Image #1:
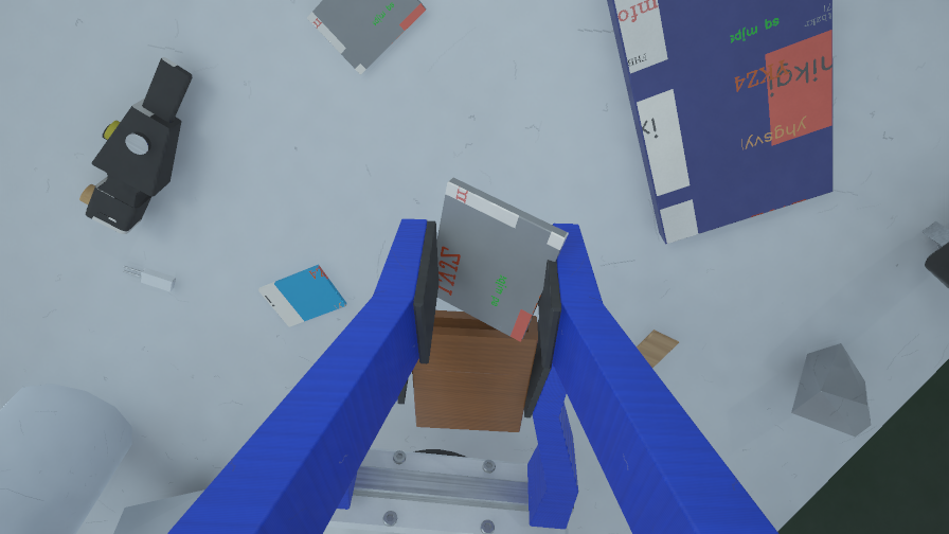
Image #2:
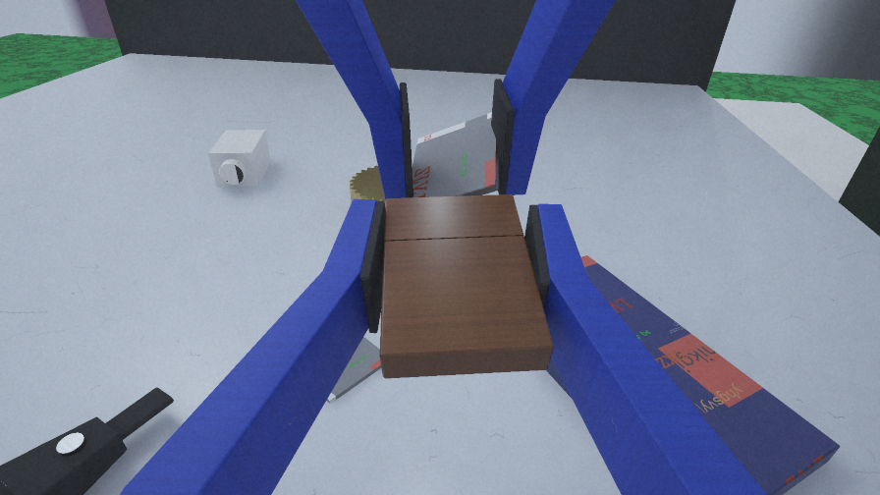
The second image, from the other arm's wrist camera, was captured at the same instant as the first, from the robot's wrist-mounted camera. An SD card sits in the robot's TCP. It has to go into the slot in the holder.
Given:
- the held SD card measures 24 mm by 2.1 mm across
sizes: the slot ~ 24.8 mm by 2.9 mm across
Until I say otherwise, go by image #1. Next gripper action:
Swing the SD card's tail end 8 degrees left and 3 degrees away from the camera, pivoting on its leading end. Twist it 25 degrees counterclockwise, as seen from its tail end. Then push it straight in.
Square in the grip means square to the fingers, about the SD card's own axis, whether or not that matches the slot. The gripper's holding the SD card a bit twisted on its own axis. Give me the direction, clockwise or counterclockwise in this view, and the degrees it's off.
Clockwise, 25°
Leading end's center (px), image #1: (475, 314)
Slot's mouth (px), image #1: (474, 324)
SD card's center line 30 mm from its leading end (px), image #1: (504, 214)
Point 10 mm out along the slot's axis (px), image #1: (476, 294)
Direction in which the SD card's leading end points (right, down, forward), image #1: [-0.19, 0.66, 0.72]
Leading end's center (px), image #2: (449, 201)
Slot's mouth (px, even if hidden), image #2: (449, 208)
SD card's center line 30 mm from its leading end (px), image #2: (457, 131)
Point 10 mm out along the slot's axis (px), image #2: (446, 183)
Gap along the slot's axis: 3.1 mm
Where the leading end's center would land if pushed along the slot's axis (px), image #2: (449, 210)
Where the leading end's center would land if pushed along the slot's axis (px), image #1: (474, 322)
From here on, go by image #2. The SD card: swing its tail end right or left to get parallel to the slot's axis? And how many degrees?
Left, 9 degrees
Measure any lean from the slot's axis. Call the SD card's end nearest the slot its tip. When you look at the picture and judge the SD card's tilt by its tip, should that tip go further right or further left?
The tip should go further right.
